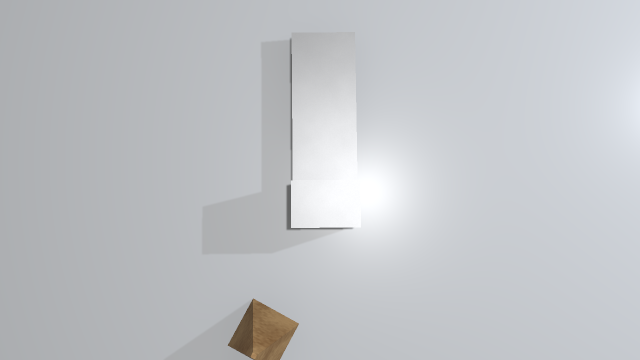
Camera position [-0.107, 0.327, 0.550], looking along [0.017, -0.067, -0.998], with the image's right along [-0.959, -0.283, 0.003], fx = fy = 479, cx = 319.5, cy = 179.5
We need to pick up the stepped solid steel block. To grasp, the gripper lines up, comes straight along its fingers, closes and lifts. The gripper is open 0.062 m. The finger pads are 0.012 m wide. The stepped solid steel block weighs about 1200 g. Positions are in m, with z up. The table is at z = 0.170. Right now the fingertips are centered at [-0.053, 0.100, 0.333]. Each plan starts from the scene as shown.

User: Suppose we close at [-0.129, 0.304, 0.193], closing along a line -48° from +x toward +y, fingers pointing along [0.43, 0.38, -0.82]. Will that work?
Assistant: No.

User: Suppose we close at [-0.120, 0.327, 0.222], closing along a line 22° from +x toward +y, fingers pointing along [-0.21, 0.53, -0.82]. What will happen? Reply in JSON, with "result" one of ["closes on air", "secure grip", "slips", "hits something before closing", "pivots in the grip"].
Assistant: {"result": "closes on air"}
